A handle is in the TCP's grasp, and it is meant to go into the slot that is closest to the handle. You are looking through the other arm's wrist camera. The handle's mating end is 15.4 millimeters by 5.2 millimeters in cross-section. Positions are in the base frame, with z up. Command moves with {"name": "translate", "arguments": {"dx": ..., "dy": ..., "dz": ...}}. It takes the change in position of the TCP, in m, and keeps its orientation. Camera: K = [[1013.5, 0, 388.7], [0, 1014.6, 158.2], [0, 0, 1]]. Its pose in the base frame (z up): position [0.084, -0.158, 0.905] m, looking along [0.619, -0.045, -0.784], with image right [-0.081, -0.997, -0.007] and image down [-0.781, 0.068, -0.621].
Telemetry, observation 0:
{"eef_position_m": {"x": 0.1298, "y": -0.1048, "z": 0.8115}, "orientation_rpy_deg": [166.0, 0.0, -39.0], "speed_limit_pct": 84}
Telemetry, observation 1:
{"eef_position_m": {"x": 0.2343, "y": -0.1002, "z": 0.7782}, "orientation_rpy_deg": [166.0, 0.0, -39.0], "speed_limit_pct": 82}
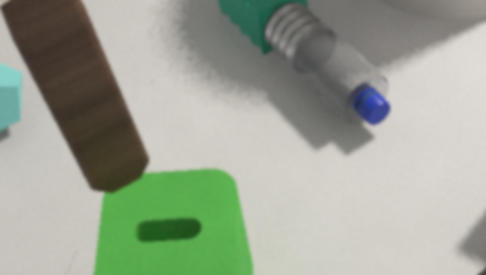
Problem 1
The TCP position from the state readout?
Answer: {"x": 0.2343, "y": -0.1002, "z": 0.7782}
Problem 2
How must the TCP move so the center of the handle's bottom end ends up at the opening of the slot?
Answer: {"name": "translate", "arguments": {"dx": 0.0002, "dy": -0.0065, "dz": -0.0212}}
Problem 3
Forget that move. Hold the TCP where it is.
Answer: {"name": "translate", "arguments": {"dx": 0.0000, "dy": 0.0000, "dz": 0.0000}}
